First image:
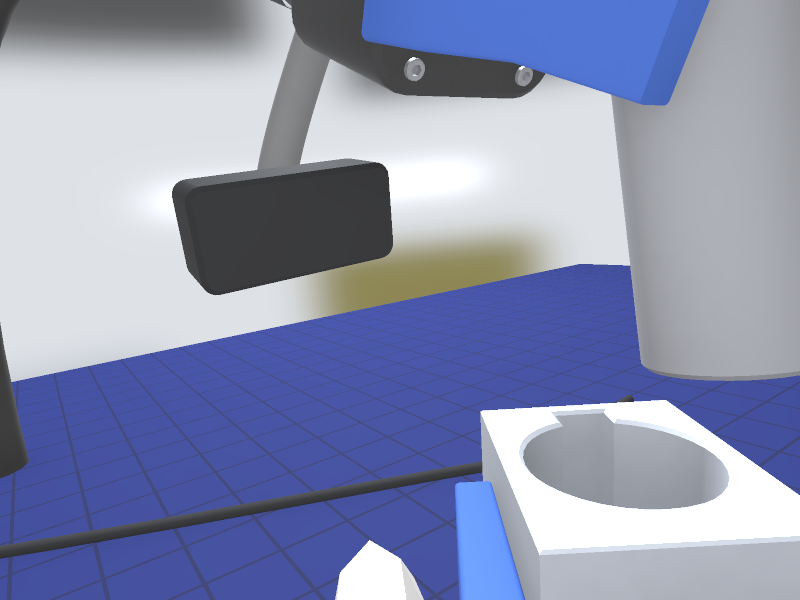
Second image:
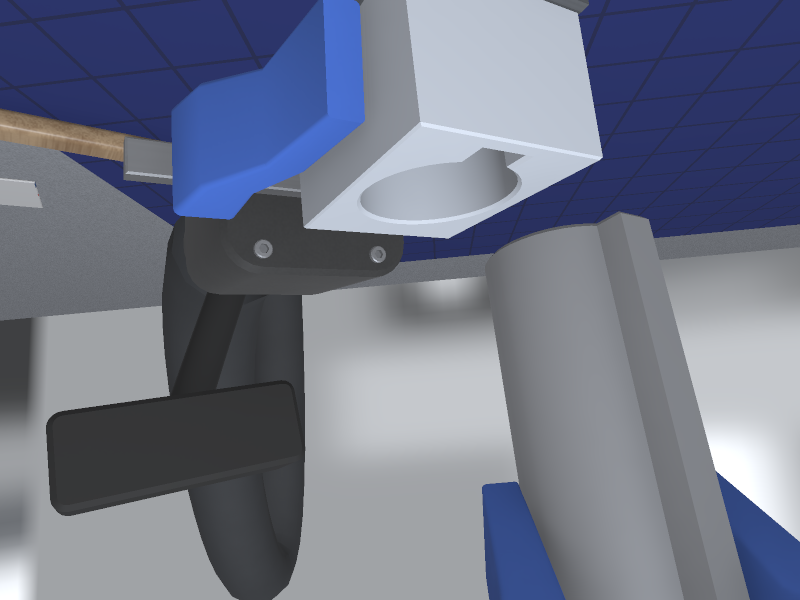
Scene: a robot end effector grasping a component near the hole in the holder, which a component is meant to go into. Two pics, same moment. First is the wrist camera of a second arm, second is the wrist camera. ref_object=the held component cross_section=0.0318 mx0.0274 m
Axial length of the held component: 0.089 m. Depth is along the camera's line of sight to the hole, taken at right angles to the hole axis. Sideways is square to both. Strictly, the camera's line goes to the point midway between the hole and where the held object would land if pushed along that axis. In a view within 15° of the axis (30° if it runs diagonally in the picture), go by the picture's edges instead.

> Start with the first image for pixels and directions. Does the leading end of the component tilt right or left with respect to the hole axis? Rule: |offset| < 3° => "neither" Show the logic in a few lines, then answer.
Leading end at (732, 362)
50 mm back along its center line: (700, 55)
If it were straight, that would be at (747, 39)
The difference has a component of 45.5 px left
At about 7.63 px/mm, that's 45.5 / 7.63 = 6.0 mm
Its tail end leans asin(6.0 / 50) = 7° that way, so its leading end points right
Answer: right
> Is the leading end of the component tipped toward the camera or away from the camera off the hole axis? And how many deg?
toward, 4°
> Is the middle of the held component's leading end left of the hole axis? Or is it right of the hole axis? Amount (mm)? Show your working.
Leading end at (732, 362), hole at (619, 455)
Gap along the axis ≈ 11.9 mm
Pushed straight in, it lands at (729, 430)
Its miss has a component of 109.2 px right
Scale that way ≈ 6.95 px/mm
Offset = 109.2 / 6.95 = 15.7 mm
Answer: right, 15.7 mm
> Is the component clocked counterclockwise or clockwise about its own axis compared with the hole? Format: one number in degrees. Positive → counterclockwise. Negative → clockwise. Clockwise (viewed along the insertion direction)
-1
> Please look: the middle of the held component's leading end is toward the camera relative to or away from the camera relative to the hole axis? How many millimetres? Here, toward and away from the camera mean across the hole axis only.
away, 15.6 mm
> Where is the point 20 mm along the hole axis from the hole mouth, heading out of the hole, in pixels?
(620, 332)
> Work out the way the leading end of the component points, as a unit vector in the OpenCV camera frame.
[0.13, 0.99, 0.05]
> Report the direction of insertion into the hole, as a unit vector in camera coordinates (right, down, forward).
[0.06, 0.98, 0.18]
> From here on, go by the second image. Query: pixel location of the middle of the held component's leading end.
(554, 253)
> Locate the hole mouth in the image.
(438, 197)
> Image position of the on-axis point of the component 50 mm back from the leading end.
(611, 530)
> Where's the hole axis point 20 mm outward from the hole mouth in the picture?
(451, 301)
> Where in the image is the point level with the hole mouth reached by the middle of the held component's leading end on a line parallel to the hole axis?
(545, 195)
